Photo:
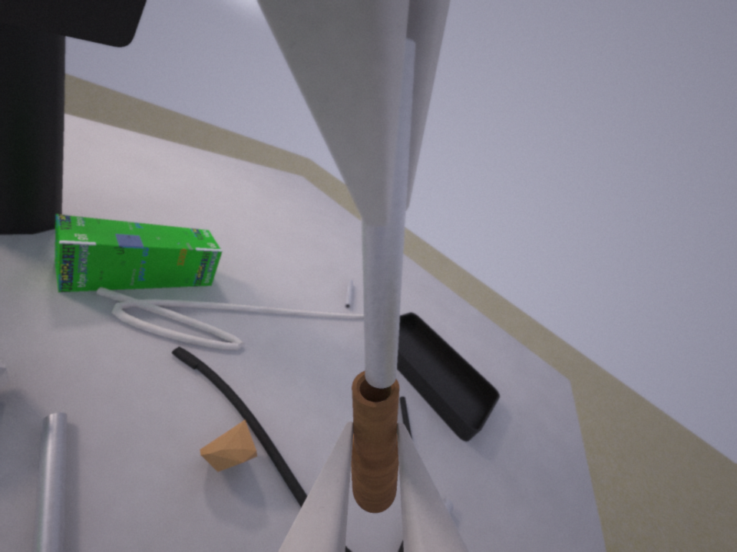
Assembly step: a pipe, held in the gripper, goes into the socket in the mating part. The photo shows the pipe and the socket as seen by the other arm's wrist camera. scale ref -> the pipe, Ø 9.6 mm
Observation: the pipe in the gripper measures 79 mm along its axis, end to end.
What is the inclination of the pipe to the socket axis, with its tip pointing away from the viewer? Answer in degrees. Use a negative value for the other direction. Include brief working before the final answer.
Tip at [380, 375]
30 mm back along its center line: [382, 293]
If it were straight, that would be at [382, 289]
The difference has a component of 3.8 px toward the viewer
At about 1.93 px/mm, that's 3.8 / 1.93 = 2.0 mm
Its back end leans asin(2.0 / 30) = 4° that way, so its tip points away from the viewer
So: 4
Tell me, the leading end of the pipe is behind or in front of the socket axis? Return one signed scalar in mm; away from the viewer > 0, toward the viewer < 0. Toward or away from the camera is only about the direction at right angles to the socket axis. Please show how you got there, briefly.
Tip at [380, 375], socket at [375, 386]
Gap along the axis ≈ 4.9 mm
Pushed straight in, it lands at [380, 386]
Its miss has a component of 0.0 px toward the viewer
Scale that way ≈ 2.54 px/mm
Offset = 0.0 / 2.54 = 0.0 mm
So: 0.0
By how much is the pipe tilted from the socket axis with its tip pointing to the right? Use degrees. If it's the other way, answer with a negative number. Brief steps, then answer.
Tip at [380, 375]
30 mm back along its center line: [382, 293]
If it were straight, that would be at [382, 289]
The difference has a component of 0.6 px to the left
At about 3.92 px/mm, that's 0.6 / 3.92 = 0.2 mm
Its back end leans asin(0.2 / 30) = 0° that way
So: 0
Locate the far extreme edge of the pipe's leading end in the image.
[380, 363]
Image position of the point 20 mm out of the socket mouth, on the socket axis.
[376, 335]
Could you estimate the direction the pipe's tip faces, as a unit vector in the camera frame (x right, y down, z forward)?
[0.01, 0.87, 0.50]
